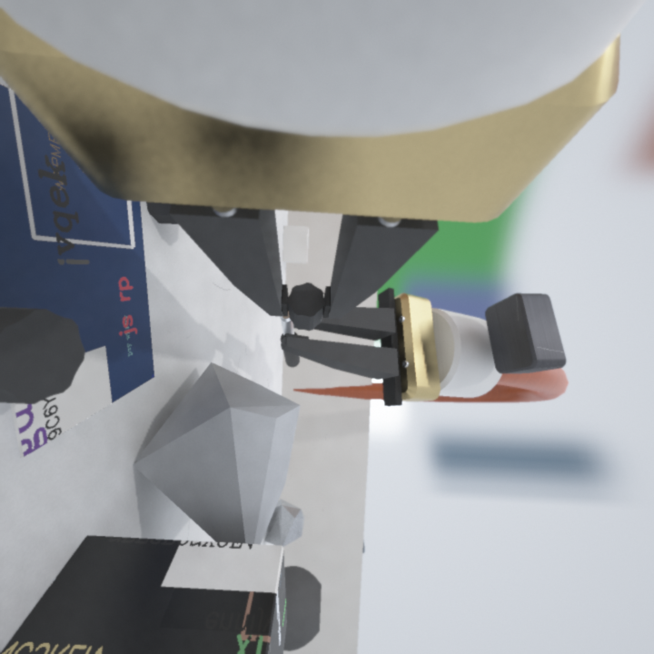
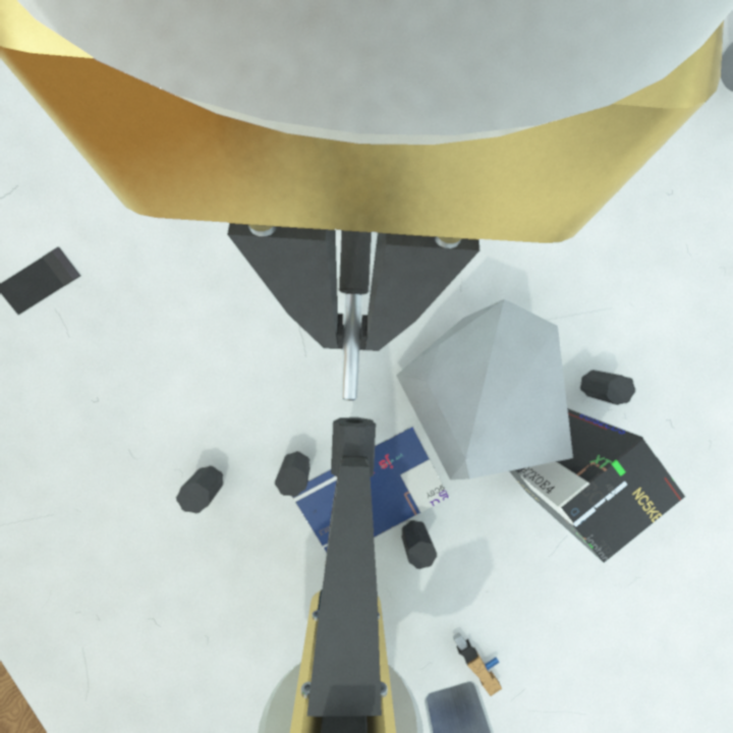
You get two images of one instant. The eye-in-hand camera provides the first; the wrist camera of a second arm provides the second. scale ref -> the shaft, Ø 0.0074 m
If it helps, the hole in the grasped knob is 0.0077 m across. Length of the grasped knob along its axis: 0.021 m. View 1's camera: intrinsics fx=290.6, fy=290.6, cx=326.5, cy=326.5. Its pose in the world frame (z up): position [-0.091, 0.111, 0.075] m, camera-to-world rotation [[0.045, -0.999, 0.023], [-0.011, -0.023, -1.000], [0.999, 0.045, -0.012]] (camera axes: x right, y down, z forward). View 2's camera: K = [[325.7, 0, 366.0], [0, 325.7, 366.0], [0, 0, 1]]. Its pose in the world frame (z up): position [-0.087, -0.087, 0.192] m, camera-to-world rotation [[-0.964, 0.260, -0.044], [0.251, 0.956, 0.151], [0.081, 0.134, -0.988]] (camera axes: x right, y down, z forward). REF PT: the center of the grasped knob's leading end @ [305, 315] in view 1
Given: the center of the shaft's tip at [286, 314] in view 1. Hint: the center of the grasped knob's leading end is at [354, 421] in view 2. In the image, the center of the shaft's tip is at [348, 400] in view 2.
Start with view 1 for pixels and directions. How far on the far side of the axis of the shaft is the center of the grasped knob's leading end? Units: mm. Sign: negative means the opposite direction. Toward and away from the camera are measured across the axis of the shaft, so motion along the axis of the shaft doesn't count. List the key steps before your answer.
View 1: leading end at [305, 315], shaft at [286, 314]
View 2: leading end at [354, 421], shaft at [348, 400]
Let g be the gap along the axis, d the offset away from view 1's camera, and s the offset to the right in view 1
s ≈ 10.7 mm
In view 1 it looks -1.9 mm out along the axis: 0.36 g + 0.93 d - 0.08 s = -1.9
In view 2 it looks 8.5 mm out along the axis: 0.99 g - 0.01 d + 0.16 s = 8.5
Solving: g = 6.8 mm, d = -3.8 mm
So: -3.8
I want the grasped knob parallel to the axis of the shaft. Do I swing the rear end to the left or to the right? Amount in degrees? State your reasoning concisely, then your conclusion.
Leading end at [305, 315]
20 mm back along its center line: [306, 300]
If it were straight, that would be at [306, 300]
The difference has a component of 0.0 px to the right
At about 2.11 px/mm, that's 0.0 / 2.11 = 0.0 mm
Its rear end leans asin(0.0 / 20) = 0° that way
So: 0°
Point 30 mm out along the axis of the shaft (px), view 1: [282, 291]
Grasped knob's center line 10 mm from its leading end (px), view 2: [353, 445]
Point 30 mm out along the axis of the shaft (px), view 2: [345, 466]
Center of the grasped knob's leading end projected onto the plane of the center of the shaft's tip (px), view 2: [355, 404]
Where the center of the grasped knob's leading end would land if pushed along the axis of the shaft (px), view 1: [305, 320]
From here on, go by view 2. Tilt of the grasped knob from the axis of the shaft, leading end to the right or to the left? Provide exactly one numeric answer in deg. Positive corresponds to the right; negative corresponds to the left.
0
